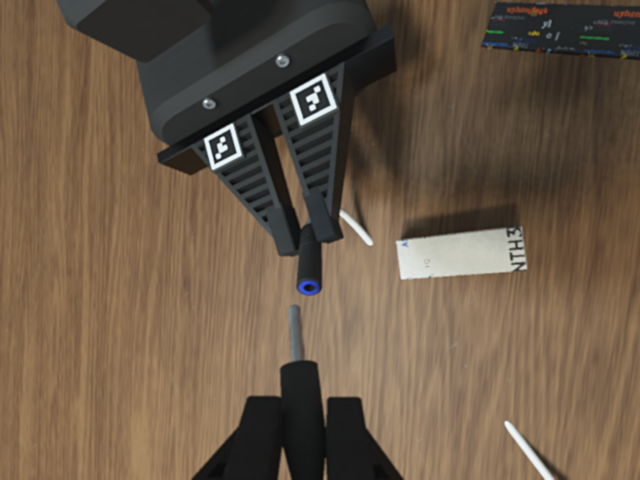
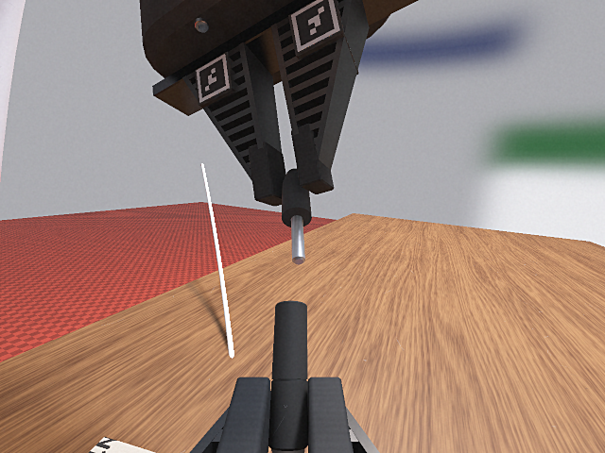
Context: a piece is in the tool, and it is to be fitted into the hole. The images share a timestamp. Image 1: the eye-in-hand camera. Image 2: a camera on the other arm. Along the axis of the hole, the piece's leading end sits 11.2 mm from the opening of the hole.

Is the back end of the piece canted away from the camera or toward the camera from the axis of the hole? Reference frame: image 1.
Away
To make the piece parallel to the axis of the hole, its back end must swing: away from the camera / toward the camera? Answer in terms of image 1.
Toward
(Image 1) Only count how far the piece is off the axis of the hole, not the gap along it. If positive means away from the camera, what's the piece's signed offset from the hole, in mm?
-3.5 mm
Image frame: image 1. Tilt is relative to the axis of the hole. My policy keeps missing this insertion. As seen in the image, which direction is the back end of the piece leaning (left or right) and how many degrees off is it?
Right, 8.3 degrees
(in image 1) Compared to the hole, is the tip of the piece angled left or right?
Left.
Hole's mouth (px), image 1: (309, 287)
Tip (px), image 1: (294, 306)
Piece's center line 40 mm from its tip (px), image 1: (307, 472)
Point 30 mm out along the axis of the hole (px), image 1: (306, 373)
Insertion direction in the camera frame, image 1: [0.00, -0.63, 0.78]
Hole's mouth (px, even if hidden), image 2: (291, 304)
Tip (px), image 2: (298, 261)
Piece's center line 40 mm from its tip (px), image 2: (294, 178)
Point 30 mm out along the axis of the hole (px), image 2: (293, 217)
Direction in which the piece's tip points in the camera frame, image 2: [0.05, 0.74, -0.67]
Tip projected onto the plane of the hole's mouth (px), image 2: (298, 299)
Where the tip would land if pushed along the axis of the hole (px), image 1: (296, 280)
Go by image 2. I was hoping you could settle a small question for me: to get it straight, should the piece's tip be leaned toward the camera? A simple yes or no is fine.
No
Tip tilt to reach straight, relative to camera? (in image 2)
11.9° away from the camera.
